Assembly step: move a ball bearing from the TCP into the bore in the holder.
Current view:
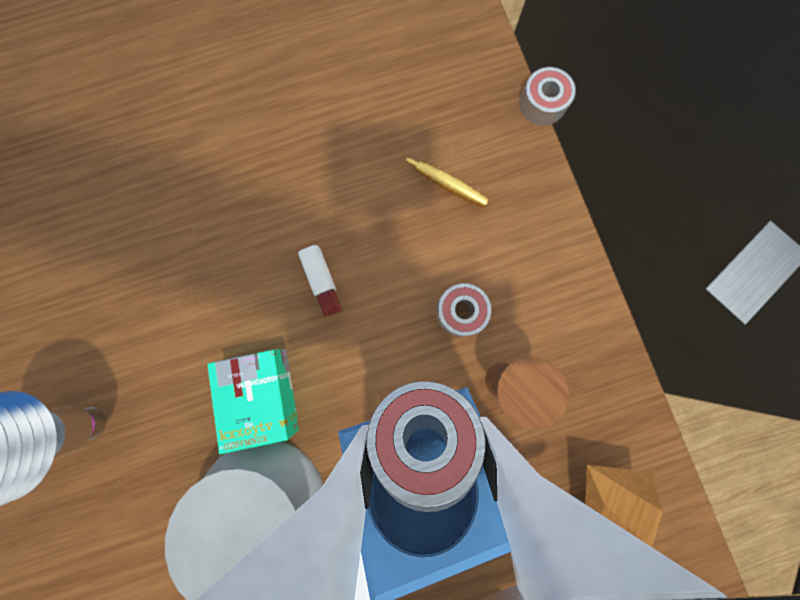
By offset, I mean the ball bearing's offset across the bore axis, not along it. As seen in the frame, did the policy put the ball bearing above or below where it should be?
Above

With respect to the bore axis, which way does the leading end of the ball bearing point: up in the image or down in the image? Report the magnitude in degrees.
Down, 1°

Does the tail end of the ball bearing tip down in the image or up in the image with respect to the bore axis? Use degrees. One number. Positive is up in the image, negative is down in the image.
1

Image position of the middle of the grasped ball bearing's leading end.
[426, 449]

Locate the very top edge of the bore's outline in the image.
[419, 428]

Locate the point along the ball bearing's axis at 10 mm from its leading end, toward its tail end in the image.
[425, 441]

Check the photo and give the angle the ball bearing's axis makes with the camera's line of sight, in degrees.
13°

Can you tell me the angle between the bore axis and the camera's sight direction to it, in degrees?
7°

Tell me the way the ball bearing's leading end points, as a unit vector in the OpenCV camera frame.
[0.08, 0.61, 0.79]

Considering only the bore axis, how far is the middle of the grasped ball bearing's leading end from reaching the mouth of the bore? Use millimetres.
Hard to tell when looking along the axis: about 0 to 10 mm. A side view would settle it.

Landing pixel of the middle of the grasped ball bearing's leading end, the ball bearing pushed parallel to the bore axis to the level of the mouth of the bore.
[426, 453]

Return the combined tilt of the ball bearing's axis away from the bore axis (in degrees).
1°
